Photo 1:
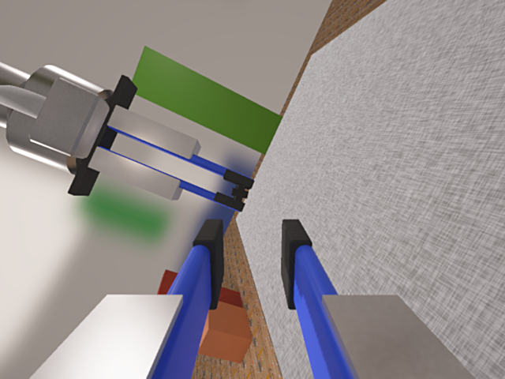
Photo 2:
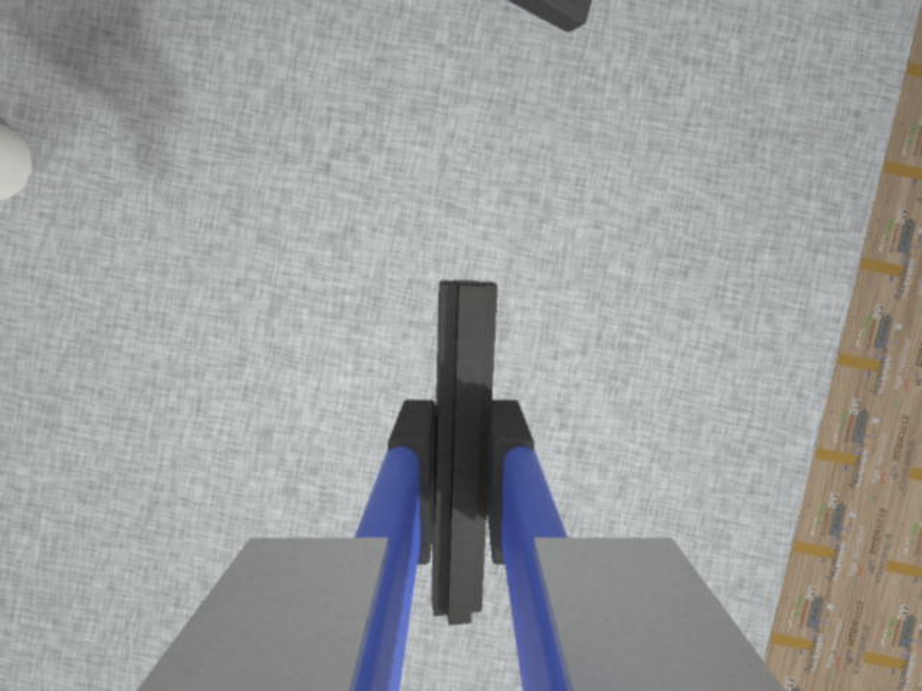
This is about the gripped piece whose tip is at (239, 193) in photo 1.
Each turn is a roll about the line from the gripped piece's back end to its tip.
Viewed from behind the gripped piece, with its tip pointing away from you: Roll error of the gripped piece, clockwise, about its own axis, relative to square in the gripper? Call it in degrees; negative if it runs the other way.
9.4

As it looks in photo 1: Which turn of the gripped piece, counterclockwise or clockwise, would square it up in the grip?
clockwise

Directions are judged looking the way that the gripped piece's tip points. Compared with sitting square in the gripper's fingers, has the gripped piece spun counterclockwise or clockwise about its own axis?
clockwise
